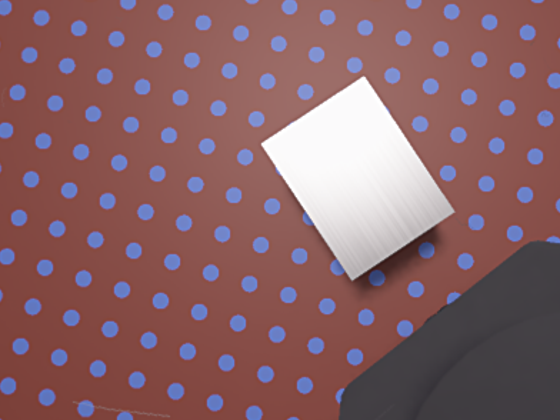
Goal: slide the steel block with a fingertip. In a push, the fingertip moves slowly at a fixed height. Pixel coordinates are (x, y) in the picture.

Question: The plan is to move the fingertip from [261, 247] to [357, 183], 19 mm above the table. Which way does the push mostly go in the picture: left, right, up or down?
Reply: right

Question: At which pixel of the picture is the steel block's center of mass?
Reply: [357, 182]

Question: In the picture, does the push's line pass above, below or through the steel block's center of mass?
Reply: Through it

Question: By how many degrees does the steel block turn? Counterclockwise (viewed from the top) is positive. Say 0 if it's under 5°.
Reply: 0
